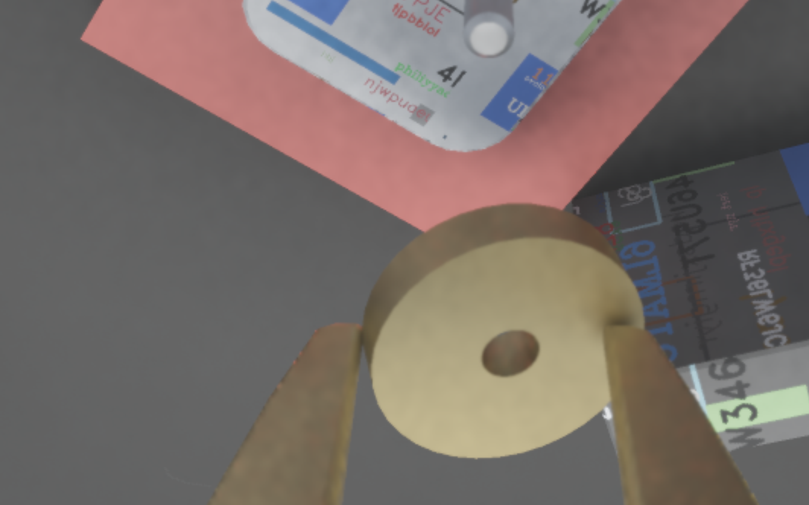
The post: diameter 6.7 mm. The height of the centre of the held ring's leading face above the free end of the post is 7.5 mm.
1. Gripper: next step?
Swing the held ring's back end 14 degrees left, pivoting on its leading end. Move the held ring 39.3 mm to the near side. Then guide it straight on.
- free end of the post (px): (488, 38)
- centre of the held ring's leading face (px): (495, 314)
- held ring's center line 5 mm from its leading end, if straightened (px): (495, 338)
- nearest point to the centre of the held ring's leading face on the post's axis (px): (489, 66)
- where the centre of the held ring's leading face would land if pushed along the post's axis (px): (494, 280)
